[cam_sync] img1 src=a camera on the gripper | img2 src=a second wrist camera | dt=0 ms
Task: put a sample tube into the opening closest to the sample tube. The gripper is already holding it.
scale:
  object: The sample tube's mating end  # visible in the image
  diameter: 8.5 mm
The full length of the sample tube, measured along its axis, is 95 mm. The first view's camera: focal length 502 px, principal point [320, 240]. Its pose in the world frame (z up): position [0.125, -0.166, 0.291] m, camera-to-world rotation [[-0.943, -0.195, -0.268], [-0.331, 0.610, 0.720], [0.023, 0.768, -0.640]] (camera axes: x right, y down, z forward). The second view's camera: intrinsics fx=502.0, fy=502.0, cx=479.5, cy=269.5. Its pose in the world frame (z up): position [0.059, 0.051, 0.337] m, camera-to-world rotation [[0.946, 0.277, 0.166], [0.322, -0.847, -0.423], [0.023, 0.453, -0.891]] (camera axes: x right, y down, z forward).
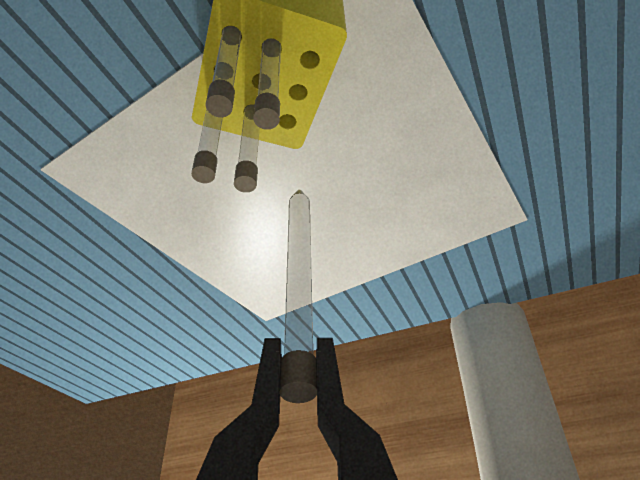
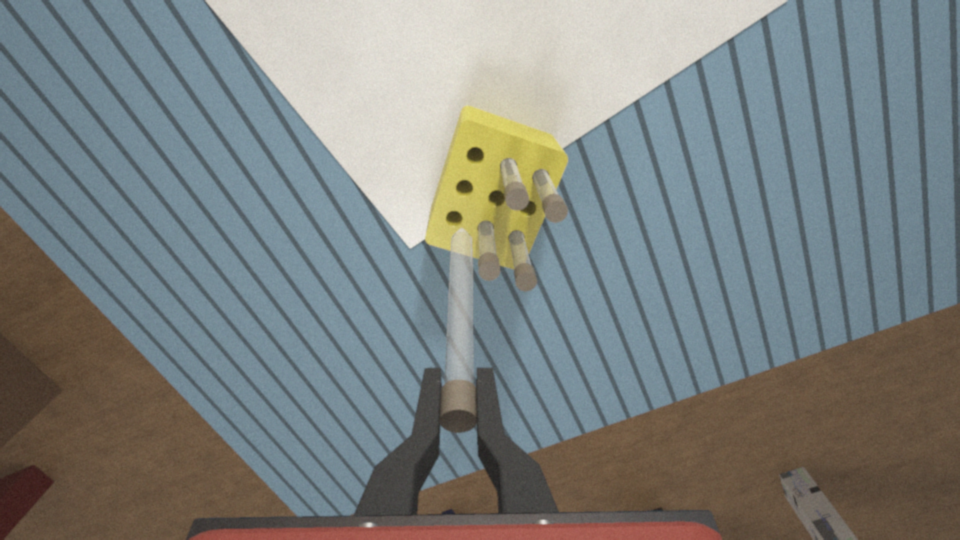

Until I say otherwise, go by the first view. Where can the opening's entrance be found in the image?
[298, 92]

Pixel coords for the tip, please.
[299, 191]

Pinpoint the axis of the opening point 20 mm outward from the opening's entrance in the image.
[297, 117]

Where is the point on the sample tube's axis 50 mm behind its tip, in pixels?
[299, 276]

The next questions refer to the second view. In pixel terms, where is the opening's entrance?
[464, 188]

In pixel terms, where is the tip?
[461, 230]

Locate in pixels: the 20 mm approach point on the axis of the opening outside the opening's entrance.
[464, 200]

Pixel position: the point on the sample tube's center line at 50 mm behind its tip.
[460, 310]

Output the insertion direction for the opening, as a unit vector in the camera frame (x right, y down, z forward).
[-0.02, -0.45, 0.89]

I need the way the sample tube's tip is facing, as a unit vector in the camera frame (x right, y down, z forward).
[-0.02, -0.60, 0.80]

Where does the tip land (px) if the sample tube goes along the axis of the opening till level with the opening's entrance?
[463, 183]

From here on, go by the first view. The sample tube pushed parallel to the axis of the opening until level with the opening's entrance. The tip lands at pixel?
[299, 97]

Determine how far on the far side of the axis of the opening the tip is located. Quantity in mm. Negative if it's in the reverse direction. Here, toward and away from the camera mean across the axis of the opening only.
3

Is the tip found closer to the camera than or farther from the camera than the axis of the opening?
Farther

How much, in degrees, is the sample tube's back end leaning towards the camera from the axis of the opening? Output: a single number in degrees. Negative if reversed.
10

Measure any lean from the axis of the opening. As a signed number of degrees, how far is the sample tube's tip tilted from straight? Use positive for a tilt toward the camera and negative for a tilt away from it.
-10°
